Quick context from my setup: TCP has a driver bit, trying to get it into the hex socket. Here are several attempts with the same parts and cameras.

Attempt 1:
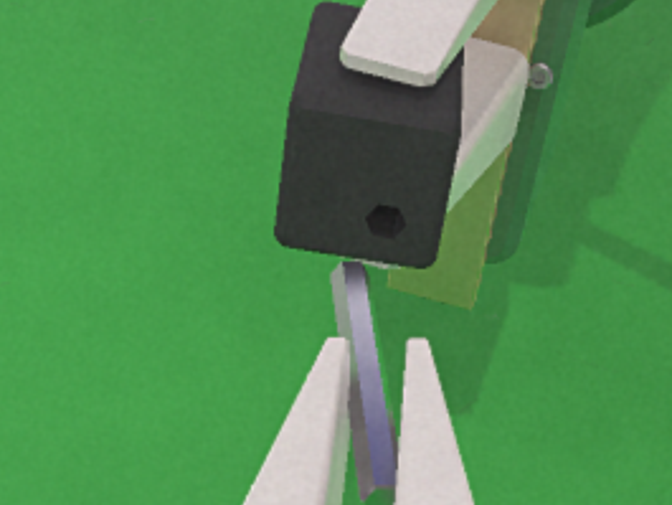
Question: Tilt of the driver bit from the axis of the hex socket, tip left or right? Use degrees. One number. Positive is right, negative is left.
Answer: -9

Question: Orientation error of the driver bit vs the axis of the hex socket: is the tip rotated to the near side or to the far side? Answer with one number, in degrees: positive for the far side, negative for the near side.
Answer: -1

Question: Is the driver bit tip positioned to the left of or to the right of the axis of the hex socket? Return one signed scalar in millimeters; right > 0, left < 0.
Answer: -3.4

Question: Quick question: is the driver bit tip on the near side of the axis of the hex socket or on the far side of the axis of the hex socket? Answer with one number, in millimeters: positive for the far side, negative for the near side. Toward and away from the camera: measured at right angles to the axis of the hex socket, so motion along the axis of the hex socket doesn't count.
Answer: -0.1

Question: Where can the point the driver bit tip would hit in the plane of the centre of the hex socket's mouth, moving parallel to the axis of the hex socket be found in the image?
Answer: [358, 217]

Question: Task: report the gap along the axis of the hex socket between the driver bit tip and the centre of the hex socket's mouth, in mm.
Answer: 12.9

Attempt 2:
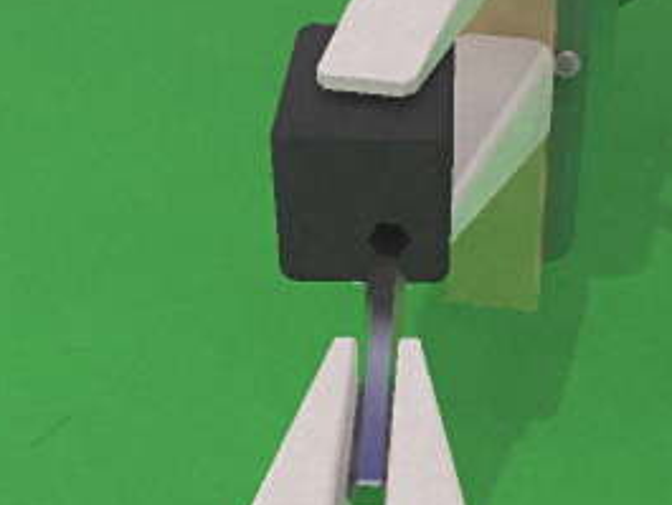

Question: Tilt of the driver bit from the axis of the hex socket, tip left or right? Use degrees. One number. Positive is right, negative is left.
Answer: -1

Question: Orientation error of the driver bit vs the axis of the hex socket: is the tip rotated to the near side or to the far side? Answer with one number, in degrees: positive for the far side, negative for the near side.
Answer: 0

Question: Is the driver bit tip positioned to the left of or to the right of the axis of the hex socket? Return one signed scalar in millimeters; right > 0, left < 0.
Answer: 0.2

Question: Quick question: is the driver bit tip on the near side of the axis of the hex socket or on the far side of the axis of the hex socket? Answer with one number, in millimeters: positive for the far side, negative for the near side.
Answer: 1.3

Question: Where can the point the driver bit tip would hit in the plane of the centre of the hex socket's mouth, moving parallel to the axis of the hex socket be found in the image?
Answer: [389, 250]

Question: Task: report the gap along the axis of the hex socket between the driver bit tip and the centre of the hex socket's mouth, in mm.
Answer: 6.2

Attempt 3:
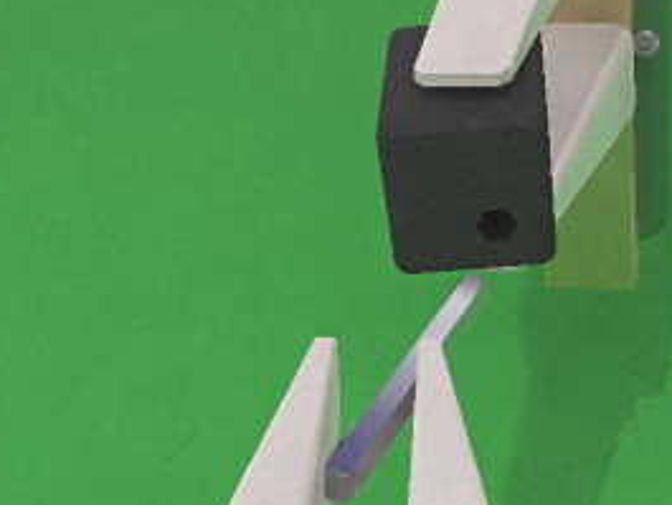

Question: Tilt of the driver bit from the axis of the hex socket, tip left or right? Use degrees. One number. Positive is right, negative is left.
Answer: 20

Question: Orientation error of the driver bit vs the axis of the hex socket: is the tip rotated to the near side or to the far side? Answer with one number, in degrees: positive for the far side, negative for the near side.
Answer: 2

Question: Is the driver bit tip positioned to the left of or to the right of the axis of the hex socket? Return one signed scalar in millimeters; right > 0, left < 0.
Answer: -2.7

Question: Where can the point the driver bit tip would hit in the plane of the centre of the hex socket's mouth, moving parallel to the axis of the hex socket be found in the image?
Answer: [475, 226]

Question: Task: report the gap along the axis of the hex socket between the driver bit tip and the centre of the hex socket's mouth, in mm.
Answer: 14.3

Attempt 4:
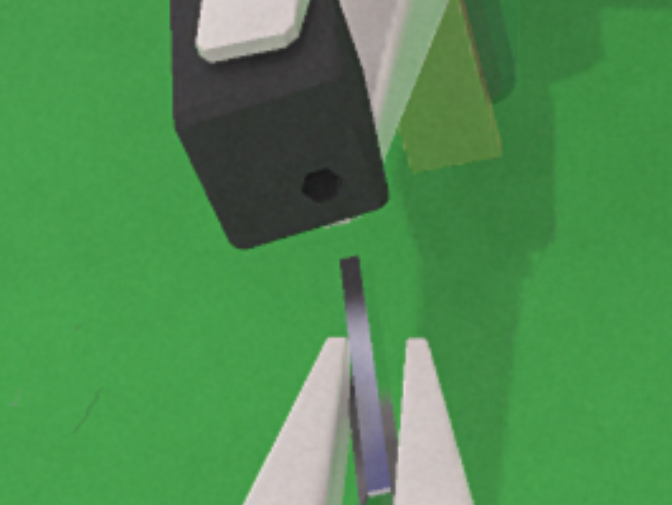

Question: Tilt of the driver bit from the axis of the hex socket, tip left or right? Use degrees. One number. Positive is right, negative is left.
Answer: 1

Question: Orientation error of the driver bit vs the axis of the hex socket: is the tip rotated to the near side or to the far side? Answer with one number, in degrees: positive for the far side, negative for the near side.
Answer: 3

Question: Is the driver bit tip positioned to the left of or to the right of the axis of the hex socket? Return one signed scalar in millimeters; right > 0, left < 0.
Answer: 1.9

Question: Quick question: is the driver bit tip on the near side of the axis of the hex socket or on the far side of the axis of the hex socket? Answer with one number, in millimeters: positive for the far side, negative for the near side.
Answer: 3.6

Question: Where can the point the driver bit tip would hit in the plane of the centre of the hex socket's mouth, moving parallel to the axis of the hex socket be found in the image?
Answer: [342, 208]

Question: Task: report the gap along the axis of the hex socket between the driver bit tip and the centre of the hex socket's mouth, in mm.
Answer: 11.5

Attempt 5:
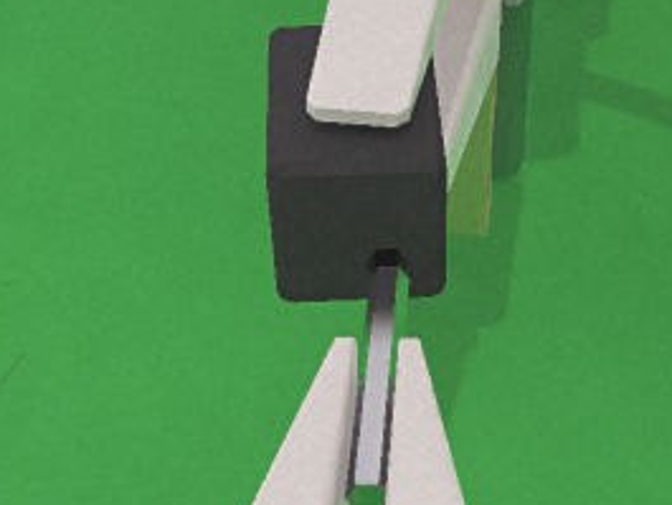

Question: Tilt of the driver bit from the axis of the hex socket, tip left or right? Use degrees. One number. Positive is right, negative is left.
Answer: 5

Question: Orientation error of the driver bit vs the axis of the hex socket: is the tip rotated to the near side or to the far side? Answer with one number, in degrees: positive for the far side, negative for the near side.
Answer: 9

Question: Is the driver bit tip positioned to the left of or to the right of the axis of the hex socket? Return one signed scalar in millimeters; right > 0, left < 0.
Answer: 0.1

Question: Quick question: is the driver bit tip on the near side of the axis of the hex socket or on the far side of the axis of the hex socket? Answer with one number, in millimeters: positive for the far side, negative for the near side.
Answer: -2.2

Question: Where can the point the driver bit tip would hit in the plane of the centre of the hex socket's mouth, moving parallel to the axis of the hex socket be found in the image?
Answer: [387, 249]

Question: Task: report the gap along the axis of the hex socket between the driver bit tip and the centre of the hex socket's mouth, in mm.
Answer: 5.4

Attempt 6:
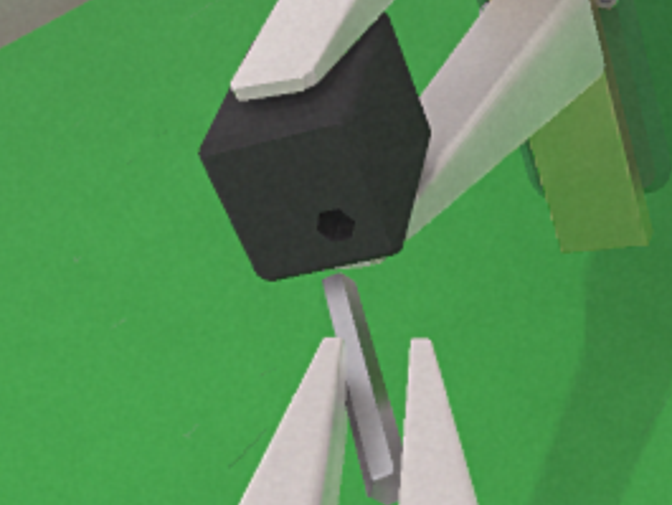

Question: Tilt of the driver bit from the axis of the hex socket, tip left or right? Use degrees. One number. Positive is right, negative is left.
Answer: -15

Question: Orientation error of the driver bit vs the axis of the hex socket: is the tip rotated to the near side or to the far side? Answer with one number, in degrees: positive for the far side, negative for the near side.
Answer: 10

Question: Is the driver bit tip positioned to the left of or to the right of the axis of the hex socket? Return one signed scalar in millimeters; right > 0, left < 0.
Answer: 2.3

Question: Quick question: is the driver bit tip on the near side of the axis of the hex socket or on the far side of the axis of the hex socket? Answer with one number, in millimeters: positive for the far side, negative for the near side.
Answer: -2.0

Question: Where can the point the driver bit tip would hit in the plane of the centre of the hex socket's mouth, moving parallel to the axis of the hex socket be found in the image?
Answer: [357, 218]

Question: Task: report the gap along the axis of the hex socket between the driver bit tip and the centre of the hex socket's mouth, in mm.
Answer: 14.6

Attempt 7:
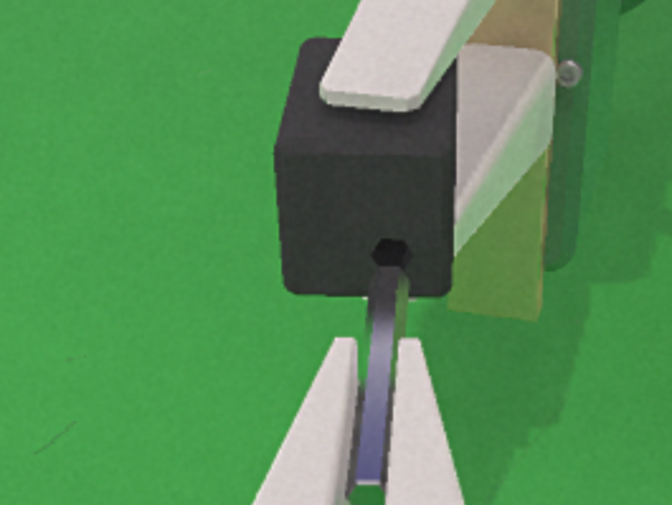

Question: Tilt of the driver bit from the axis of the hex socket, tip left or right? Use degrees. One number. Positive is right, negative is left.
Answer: 0

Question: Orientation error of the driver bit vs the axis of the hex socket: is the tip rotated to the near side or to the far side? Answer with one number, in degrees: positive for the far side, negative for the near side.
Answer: 0

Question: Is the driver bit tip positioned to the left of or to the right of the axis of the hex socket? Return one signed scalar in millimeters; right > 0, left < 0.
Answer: 0.0

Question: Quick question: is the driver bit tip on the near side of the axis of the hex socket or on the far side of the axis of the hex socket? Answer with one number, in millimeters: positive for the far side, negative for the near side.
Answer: 0.0

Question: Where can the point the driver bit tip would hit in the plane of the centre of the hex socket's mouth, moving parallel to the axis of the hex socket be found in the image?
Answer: [392, 255]

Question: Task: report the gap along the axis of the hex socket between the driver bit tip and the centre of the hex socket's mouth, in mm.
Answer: 5.2

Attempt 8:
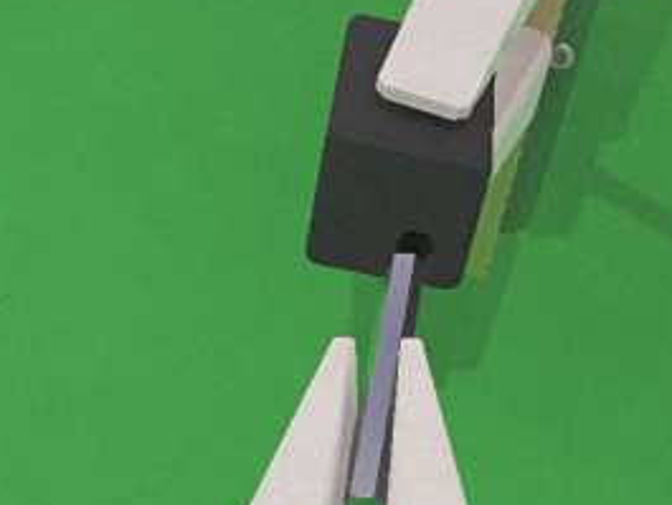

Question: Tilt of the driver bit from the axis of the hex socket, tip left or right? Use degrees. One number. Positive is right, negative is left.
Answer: 3

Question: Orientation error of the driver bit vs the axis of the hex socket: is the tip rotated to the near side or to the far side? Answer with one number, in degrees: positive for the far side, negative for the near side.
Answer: -1

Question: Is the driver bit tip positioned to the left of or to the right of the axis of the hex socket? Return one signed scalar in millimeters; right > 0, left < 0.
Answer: -0.8

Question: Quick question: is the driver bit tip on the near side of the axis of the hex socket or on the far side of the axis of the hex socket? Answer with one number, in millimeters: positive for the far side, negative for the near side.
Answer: -7.7

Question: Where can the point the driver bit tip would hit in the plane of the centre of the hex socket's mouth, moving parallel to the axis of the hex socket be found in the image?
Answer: [412, 193]

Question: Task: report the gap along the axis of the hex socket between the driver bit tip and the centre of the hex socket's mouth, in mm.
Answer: 14.6
